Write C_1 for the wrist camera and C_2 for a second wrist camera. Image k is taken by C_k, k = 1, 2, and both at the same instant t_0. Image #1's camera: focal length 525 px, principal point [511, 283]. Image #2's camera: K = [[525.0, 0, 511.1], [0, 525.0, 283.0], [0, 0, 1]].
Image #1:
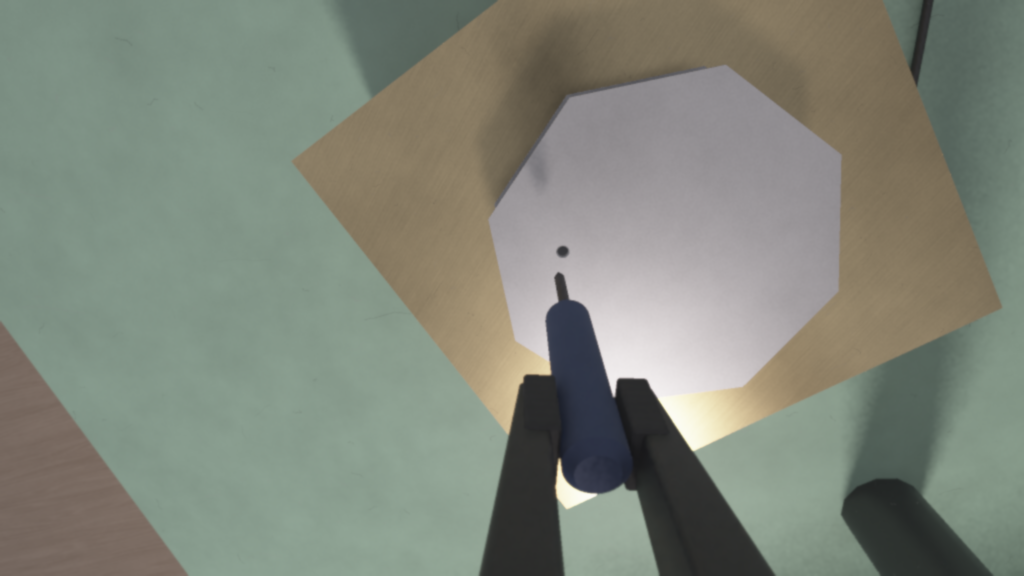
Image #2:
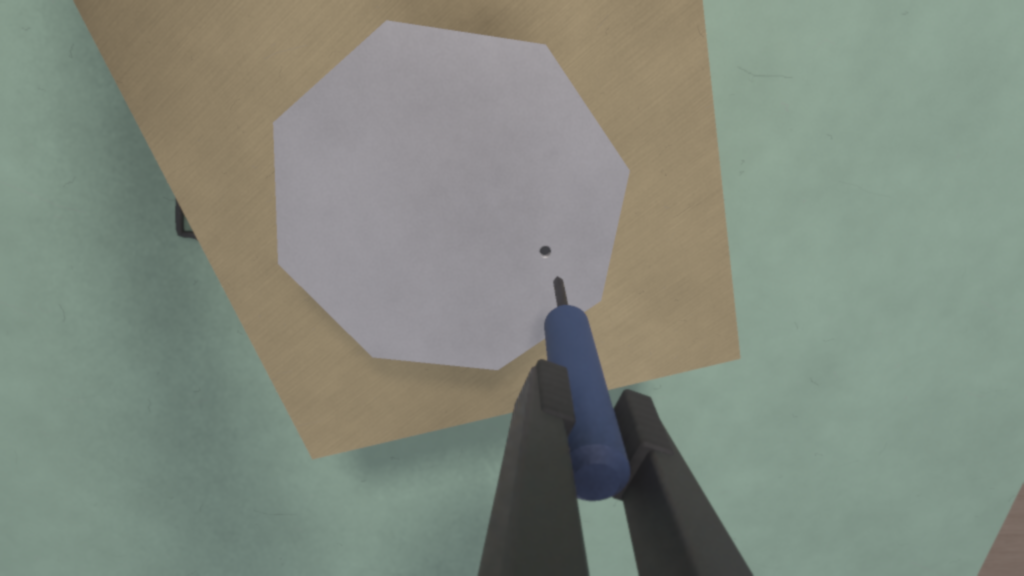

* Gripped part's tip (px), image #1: [558, 272]
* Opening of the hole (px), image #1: [562, 251]
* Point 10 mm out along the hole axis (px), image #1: [563, 260]
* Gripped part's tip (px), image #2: [557, 276]
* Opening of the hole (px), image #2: [545, 251]
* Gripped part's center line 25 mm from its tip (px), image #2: [563, 309]
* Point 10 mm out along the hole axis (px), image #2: [547, 261]
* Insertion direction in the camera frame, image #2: [-0.03, -0.38, 0.92]
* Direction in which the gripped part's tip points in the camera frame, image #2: [0.01, -0.37, 0.93]
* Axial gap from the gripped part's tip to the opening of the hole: 21.9 mm
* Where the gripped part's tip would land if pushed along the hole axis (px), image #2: [550, 253]
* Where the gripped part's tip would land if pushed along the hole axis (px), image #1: [556, 251]
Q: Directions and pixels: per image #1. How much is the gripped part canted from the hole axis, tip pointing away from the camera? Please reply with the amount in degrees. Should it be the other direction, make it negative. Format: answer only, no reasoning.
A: 0
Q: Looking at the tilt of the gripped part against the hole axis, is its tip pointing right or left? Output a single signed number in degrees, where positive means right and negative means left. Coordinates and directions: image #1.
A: -3
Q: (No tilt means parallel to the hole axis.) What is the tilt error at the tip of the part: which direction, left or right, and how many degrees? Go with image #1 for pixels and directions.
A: Left, 3°
